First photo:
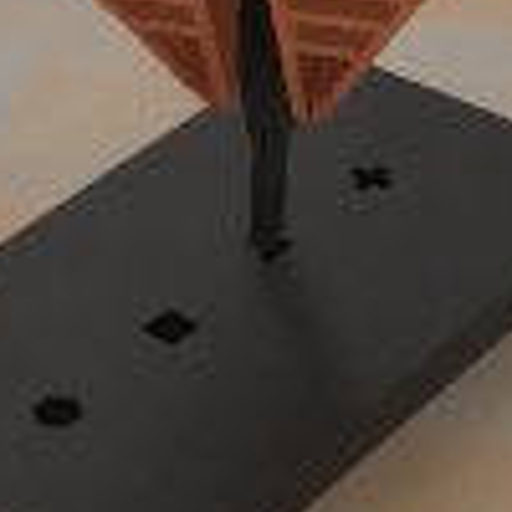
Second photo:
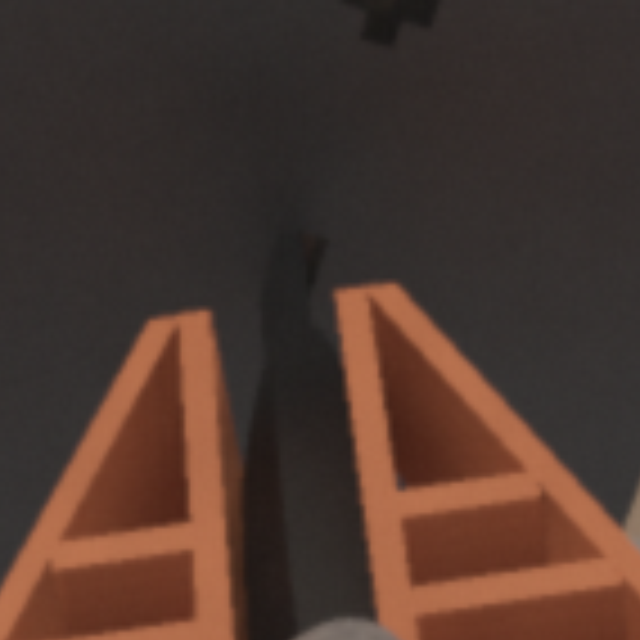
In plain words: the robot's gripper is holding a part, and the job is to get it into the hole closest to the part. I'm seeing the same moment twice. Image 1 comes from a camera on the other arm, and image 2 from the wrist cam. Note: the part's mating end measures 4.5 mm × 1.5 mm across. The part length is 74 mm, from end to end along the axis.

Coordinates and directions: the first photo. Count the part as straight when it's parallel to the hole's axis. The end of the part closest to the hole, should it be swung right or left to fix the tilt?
It should be swung right.
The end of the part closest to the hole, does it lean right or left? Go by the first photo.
It leans left.
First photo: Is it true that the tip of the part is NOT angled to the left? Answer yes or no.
no
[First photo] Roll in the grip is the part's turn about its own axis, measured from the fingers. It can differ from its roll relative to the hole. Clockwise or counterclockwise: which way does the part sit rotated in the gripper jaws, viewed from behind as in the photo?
Clockwise
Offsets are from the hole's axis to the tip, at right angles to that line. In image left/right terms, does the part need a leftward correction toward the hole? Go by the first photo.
No
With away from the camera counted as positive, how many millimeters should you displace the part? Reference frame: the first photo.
-1.0 mm
